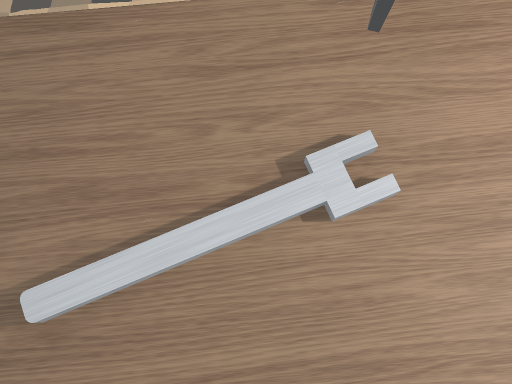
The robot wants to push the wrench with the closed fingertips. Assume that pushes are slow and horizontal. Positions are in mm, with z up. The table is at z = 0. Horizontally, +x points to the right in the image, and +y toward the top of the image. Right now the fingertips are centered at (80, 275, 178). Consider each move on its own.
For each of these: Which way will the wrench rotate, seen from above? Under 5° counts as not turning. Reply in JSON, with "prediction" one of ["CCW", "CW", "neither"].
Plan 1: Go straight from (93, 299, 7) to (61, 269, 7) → {"prediction": "neither"}
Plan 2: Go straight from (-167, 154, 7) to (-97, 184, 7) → {"prediction": "neither"}
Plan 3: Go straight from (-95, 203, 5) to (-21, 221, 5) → {"prediction": "neither"}
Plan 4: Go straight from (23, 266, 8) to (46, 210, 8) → {"prediction": "CW"}
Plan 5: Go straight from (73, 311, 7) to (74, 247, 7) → {"prediction": "CW"}
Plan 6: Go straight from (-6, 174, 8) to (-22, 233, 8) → {"prediction": "CW"}
